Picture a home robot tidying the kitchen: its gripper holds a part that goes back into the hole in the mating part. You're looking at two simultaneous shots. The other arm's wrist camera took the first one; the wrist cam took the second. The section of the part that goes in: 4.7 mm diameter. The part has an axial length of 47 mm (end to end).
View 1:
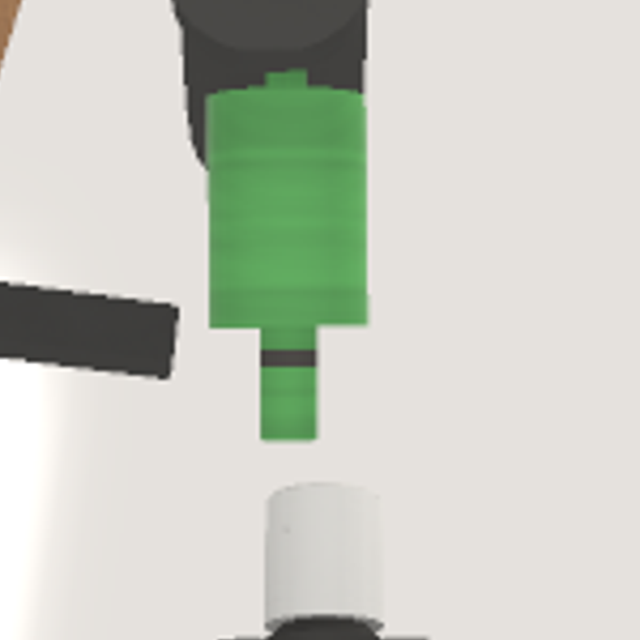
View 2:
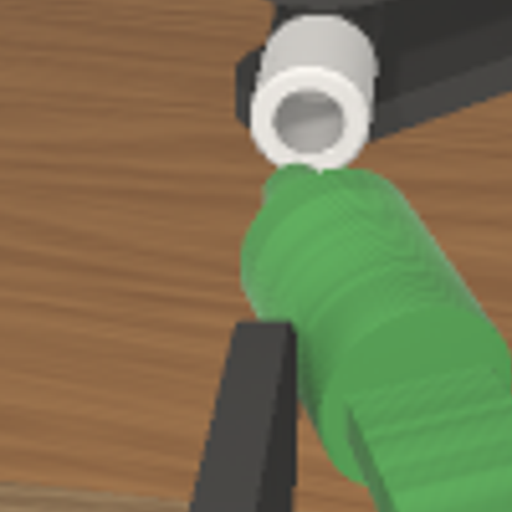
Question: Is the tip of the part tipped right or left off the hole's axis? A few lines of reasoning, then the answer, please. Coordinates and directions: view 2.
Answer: Tip at [292, 189]
30 mm back along its center line: [432, 423]
If it were straight, that would be at [247, 436]
The difference has a component of 180.9 px right
At about 16.57 px/mm, that's 180.9 / 16.57 = 10.9 mm
Its rear end leans asin(10.9 / 30) = 21° that way, so its tip points left
Answer: Left
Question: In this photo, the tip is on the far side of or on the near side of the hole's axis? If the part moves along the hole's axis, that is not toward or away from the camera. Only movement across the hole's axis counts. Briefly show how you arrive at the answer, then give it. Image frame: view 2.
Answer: View 2: tip at [292, 189], hole at [309, 123]
View 1: tip at [289, 439], hole at [324, 497]
Let g be the gap along the axis, d the offset away from view 2's camera, and s the offset to the right in view 2
s ≈ -0.4 mm
In view 2 it looks 4.9 mm out along the axis: 0.46 g + 0.89 d = 4.9
In view 1 it looks 4.5 mm out along the axis: 0.96 g - 0.05 d + 0.27 s = 4.5
Solving: g = 5.0 mm, d = 2.9 mm
Answer: Far side
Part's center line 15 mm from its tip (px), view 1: [288, 251]
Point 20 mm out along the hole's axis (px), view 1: [326, 262]
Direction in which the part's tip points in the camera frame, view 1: [0.01, 1.00, -0.08]
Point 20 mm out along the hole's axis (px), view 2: [285, 262]
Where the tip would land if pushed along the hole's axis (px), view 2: [297, 157]
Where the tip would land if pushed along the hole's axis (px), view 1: [288, 500]
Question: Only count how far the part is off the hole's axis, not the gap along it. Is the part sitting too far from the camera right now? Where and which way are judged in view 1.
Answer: Yes
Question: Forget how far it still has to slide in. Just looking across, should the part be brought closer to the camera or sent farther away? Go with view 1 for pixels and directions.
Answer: closer
